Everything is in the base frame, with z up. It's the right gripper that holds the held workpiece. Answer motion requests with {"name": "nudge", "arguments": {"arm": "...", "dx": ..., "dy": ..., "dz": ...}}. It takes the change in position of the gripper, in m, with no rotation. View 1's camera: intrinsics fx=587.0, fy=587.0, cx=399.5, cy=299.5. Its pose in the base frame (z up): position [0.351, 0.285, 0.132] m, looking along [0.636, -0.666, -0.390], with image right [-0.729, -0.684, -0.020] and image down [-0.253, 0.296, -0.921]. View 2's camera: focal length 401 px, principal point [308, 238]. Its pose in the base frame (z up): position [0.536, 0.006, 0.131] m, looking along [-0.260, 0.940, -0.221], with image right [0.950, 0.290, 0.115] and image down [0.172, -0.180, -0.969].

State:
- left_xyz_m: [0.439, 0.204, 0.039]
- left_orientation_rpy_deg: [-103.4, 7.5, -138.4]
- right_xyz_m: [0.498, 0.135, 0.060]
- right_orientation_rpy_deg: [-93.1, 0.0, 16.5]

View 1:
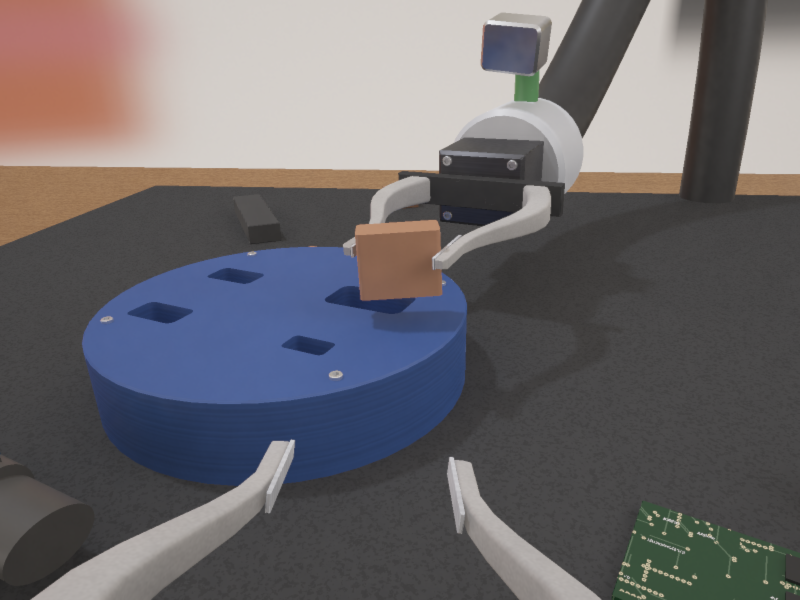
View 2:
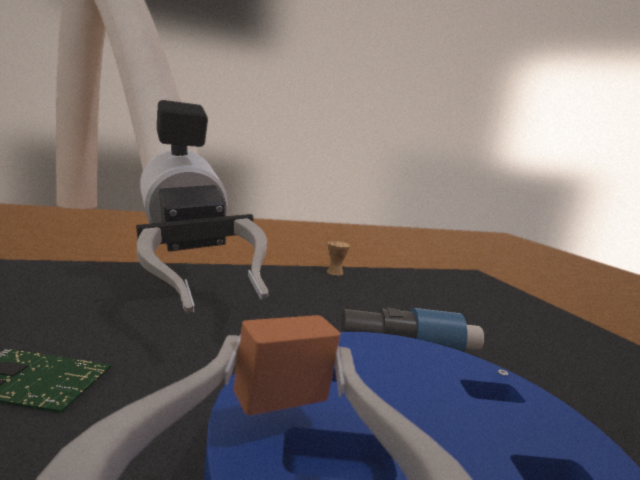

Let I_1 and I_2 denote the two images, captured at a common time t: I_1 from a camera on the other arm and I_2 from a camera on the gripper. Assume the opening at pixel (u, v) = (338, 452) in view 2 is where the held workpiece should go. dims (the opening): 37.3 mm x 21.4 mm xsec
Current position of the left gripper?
[0.439, 0.204, 0.039]
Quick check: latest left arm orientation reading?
[-103.4, 7.5, -138.4]
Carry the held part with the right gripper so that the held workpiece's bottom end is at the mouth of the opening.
{"name": "nudge", "arguments": {"arm": "right", "dx": 0.024, "dy": -0.005, "dz": -0.012}}
